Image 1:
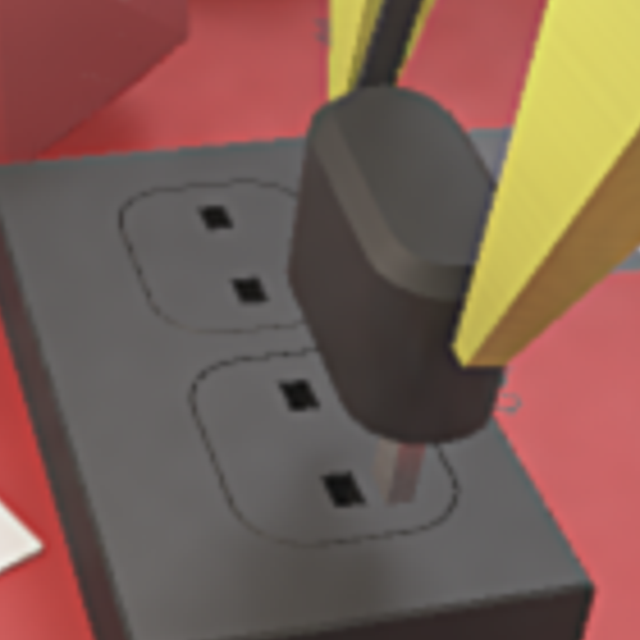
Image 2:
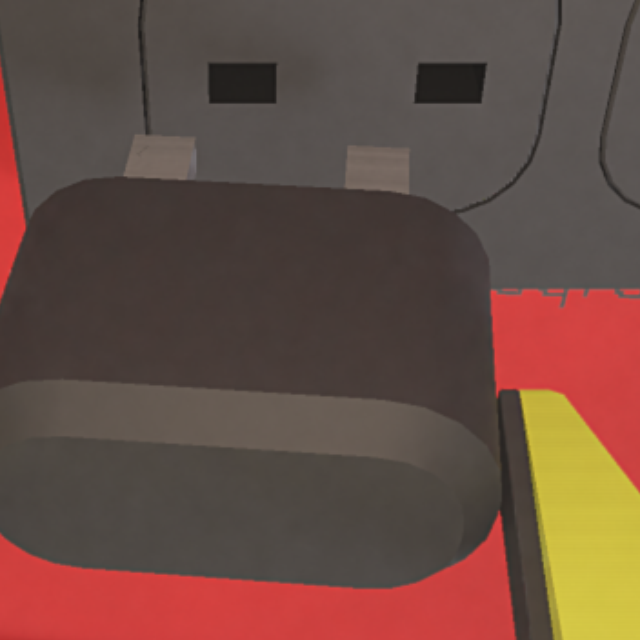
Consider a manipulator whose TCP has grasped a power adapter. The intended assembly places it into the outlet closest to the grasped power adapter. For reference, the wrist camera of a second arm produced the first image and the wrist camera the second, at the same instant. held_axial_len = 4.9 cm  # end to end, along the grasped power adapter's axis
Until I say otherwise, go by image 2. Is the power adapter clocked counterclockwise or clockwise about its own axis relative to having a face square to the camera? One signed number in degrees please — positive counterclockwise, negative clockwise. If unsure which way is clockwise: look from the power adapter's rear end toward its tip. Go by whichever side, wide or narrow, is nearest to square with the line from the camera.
+6
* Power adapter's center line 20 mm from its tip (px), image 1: (387, 335)
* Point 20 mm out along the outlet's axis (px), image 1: (333, 337)
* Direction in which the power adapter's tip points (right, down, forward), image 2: [0.09, -0.71, 0.70]
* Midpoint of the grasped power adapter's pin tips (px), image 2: (271, 155)

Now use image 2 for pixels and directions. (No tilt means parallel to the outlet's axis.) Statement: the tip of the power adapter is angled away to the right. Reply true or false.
true
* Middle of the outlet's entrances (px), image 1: (320, 441)
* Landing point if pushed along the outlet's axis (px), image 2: (270, 115)
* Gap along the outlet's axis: 7.5 mm
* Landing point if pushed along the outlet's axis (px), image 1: (362, 472)
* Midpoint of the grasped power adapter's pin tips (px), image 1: (367, 434)
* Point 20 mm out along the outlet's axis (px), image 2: (356, 195)

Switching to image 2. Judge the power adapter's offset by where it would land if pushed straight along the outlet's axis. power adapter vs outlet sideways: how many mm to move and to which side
8.2 mm, right
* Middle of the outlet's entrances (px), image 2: (346, 83)

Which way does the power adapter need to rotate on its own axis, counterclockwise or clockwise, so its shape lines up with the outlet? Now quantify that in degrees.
0°

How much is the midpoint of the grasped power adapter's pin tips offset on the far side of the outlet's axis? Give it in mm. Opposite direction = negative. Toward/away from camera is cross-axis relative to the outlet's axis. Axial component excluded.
+3.3

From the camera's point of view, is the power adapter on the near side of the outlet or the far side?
The far side.

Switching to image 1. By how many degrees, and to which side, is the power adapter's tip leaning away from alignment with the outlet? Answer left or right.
2 degrees, left

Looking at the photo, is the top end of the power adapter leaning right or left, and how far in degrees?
Right, 2°
